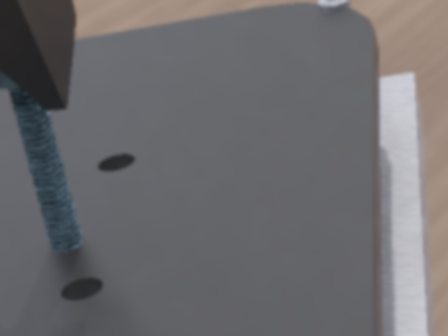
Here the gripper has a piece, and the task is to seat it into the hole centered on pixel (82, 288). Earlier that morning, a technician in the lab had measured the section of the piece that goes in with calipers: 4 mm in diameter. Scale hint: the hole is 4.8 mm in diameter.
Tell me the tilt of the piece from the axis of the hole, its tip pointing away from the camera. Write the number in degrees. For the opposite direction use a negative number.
2

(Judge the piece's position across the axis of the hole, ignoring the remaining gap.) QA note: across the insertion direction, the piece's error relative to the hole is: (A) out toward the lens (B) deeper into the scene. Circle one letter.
B

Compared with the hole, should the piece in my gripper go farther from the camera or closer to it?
It should go closer to the camera.
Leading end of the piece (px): (67, 244)
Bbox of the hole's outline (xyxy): [60, 277, 103, 300]
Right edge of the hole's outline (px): (103, 282)
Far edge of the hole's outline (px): (79, 279)
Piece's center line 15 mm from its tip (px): (36, 128)
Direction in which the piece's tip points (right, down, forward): [0.23, 0.91, 0.33]
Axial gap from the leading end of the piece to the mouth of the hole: 0.2 mm
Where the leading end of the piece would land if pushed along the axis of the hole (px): (67, 245)
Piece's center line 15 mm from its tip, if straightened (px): (35, 126)
